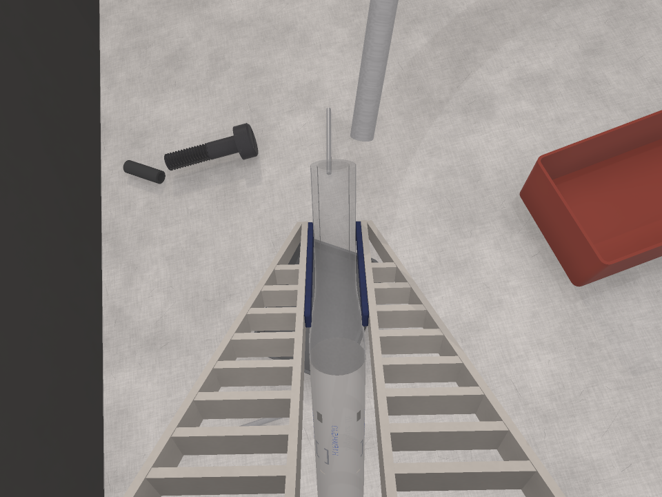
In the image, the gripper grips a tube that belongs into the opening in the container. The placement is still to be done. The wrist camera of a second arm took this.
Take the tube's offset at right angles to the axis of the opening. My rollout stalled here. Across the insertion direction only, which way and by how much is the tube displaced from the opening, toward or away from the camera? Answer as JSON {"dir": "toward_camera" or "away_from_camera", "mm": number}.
{"dir": "toward_camera", "mm": 8.2}
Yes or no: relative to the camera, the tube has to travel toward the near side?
No
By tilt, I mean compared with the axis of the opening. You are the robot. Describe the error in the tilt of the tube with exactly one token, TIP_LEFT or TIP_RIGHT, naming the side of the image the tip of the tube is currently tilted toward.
TIP_LEFT
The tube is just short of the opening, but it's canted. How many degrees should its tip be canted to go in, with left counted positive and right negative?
-8°
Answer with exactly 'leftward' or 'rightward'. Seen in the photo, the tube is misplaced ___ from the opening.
rightward
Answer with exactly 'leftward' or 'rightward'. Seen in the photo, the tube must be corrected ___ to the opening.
leftward
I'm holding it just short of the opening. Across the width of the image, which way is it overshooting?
To the right.
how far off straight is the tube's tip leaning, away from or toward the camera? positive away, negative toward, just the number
+8°
